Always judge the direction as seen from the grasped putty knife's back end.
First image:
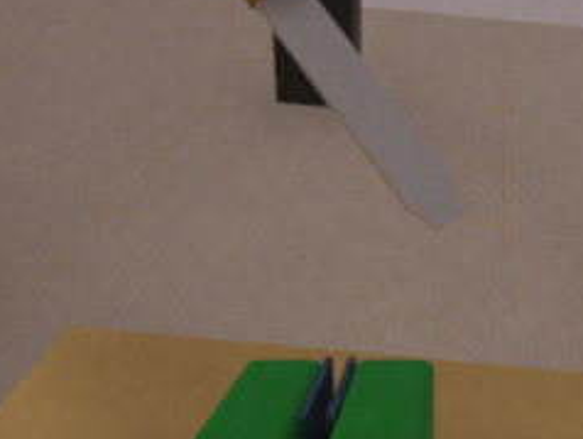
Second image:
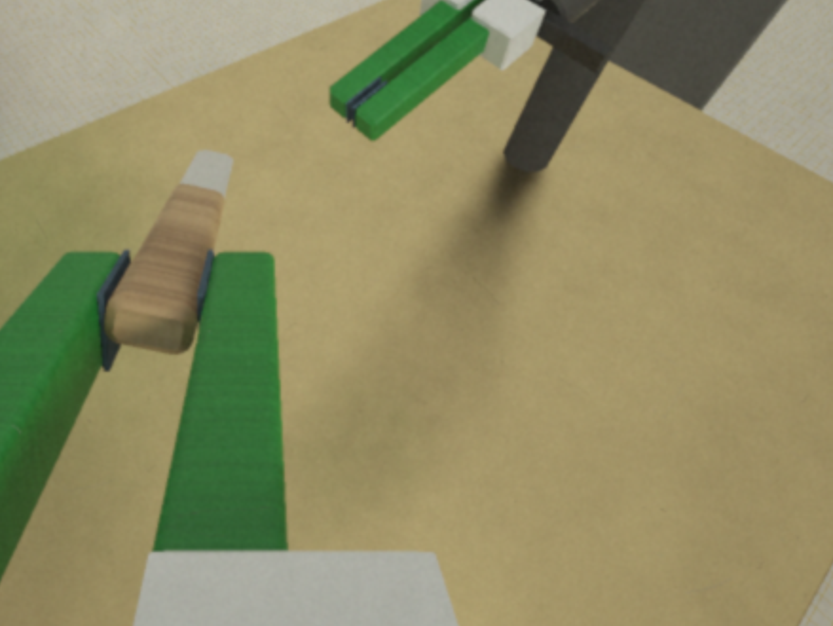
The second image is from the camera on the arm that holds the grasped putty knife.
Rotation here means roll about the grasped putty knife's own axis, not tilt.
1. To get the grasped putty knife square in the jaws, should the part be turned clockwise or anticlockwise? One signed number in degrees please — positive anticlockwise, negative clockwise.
+13
